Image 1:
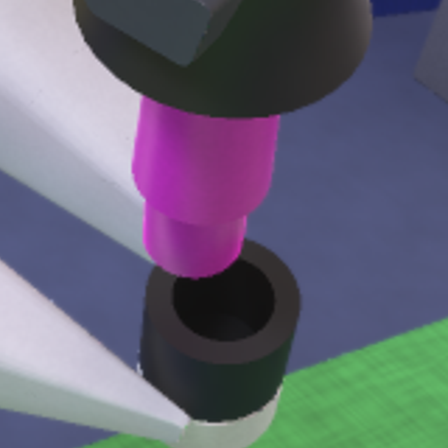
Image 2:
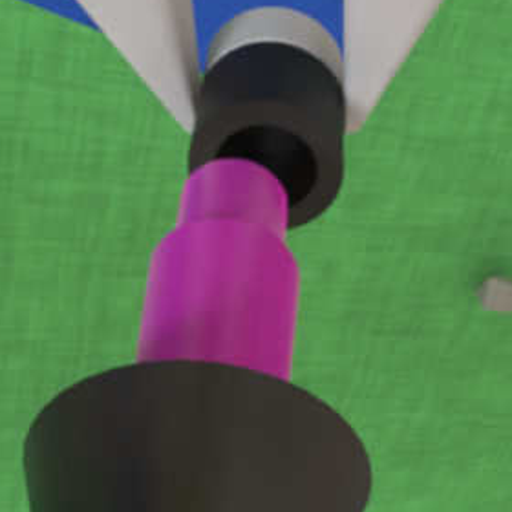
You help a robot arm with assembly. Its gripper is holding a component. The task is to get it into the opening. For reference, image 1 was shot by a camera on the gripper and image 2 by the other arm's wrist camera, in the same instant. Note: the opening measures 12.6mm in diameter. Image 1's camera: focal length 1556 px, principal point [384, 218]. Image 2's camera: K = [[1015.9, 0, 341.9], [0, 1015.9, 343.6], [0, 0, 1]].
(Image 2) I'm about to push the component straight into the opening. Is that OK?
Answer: No. Shift the component 3 mm right and 4 mm farther from the camera. Then guide it straight in.
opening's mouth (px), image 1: [223, 297]
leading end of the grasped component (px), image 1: [192, 238]
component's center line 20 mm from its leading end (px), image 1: [207, 128]
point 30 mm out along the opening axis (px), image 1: [251, 142]
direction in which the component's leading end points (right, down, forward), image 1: [-0.18, 0.59, 0.79]
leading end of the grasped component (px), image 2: [234, 200]
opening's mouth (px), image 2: [265, 169]
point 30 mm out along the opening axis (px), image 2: [249, 343]
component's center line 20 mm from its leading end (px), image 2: [218, 325]
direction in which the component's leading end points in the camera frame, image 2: [0.00, -0.70, 0.71]
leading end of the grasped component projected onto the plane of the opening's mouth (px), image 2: [242, 141]
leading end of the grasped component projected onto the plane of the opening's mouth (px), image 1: [184, 294]

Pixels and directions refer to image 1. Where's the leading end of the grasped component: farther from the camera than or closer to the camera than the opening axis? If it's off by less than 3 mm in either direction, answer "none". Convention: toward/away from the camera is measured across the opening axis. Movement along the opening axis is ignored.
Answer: none
